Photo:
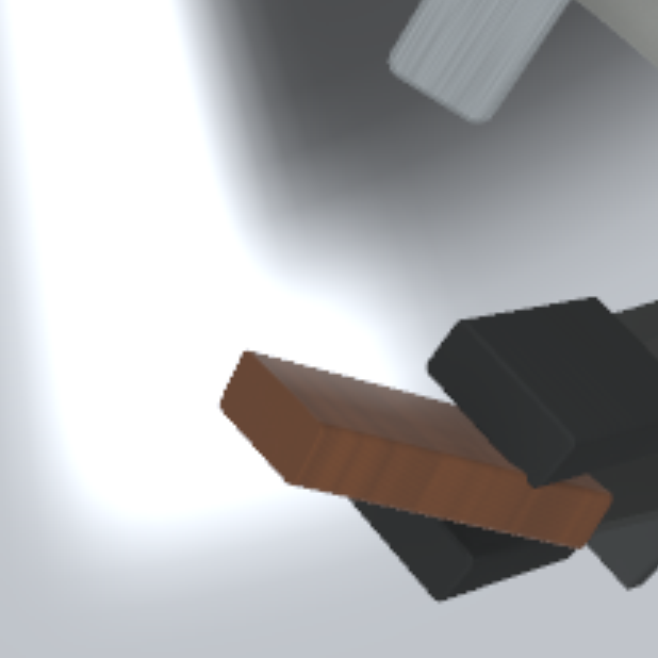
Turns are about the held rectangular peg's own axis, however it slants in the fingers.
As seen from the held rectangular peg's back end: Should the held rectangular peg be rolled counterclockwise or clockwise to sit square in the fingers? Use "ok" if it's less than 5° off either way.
counterclockwise

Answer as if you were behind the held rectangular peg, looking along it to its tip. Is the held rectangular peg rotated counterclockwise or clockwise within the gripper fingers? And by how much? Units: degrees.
clockwise, 17°

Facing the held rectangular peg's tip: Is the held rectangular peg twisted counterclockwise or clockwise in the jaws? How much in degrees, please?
counterclockwise, 17°
